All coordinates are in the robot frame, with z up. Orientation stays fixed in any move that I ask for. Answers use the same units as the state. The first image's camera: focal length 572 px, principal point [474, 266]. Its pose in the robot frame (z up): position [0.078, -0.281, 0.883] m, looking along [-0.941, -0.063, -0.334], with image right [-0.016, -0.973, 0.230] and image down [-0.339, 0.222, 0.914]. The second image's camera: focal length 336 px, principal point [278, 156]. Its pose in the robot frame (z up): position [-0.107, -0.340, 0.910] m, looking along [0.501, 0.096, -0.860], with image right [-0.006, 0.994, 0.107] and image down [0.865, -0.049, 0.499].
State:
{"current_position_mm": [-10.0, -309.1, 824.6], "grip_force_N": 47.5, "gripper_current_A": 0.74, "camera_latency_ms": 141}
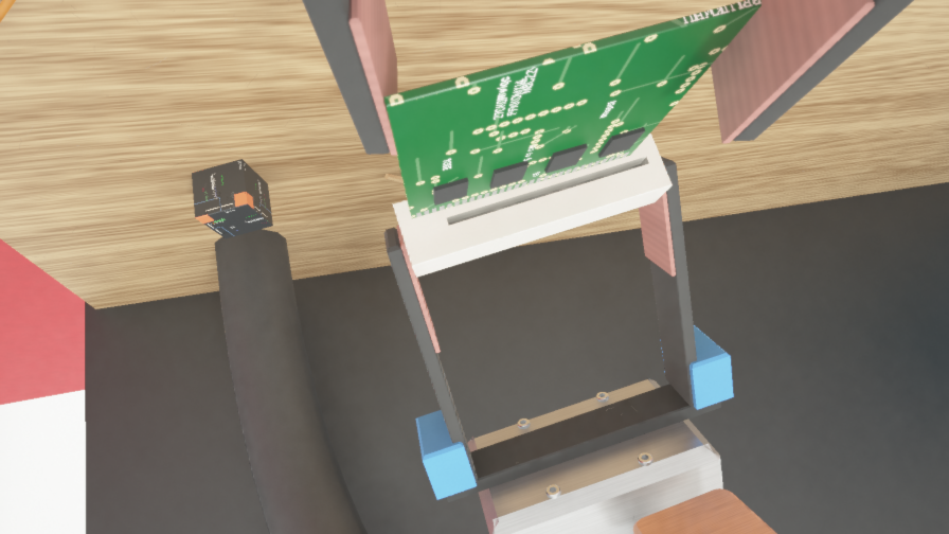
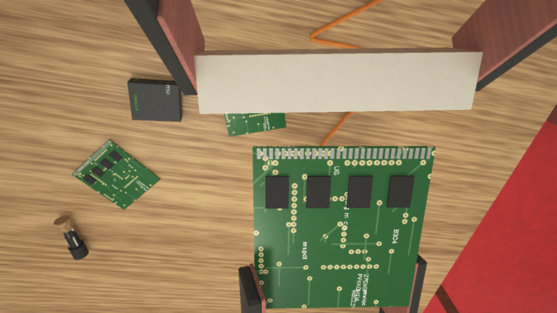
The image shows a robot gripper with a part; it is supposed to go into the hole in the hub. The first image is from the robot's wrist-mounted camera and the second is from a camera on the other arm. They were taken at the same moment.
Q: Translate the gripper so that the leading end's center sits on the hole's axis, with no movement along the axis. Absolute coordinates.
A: [-9.9, -318.7, 823.7]
